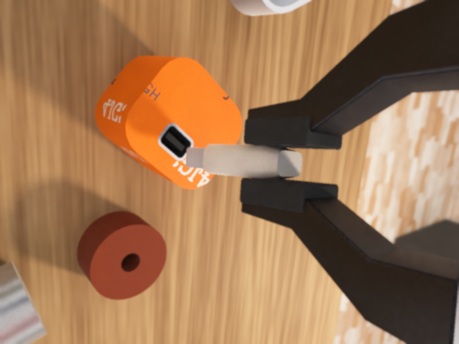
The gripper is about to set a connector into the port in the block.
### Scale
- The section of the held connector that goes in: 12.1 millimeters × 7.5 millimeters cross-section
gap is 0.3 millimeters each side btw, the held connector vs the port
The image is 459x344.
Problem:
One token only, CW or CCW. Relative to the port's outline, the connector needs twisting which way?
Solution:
CW
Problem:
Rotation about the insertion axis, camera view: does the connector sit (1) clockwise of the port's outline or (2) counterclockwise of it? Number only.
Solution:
2
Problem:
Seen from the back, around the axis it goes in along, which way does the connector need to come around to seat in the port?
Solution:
Clockwise
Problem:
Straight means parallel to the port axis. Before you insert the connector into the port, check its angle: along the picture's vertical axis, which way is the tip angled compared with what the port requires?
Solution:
Down
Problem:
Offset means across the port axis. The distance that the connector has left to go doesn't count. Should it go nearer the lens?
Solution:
Yes
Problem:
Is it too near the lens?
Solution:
No
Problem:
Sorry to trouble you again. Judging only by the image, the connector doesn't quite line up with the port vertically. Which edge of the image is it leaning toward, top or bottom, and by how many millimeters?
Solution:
Bottom, 2.3 mm
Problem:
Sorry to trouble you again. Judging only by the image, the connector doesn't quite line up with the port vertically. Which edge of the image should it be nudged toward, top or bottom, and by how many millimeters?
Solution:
Top, 2.3 mm
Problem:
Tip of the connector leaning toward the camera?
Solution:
Yes
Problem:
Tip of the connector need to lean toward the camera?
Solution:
No
